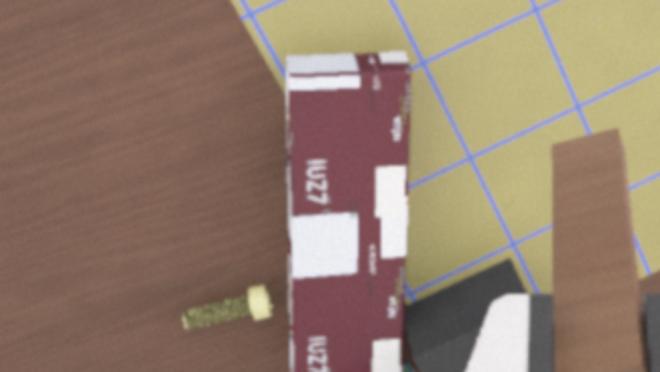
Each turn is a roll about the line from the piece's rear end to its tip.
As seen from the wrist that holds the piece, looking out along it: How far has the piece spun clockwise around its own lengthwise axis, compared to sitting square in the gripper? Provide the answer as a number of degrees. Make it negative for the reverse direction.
-16.1
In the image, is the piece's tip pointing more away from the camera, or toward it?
away
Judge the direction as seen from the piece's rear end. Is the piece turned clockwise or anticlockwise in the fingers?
anticlockwise
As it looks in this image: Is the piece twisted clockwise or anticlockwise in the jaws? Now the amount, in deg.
16.1° anticlockwise
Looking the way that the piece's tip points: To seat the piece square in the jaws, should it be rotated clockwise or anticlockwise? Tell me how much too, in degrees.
16.1° clockwise
